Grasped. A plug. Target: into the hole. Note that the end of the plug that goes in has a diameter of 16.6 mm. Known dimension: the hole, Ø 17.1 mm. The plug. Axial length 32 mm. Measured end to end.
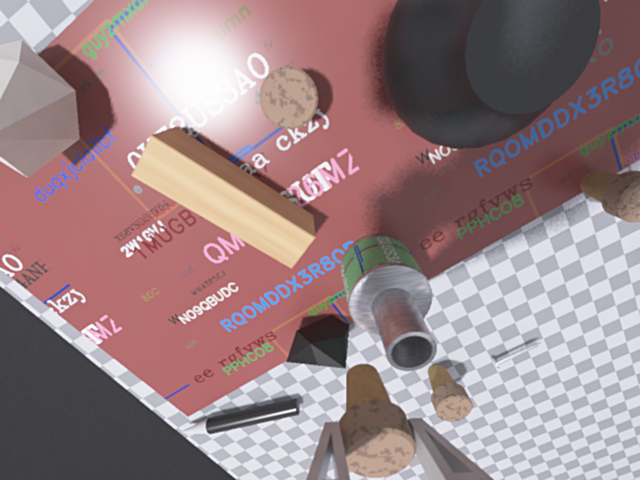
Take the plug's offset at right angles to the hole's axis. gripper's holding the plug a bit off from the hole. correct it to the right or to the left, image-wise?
to the right
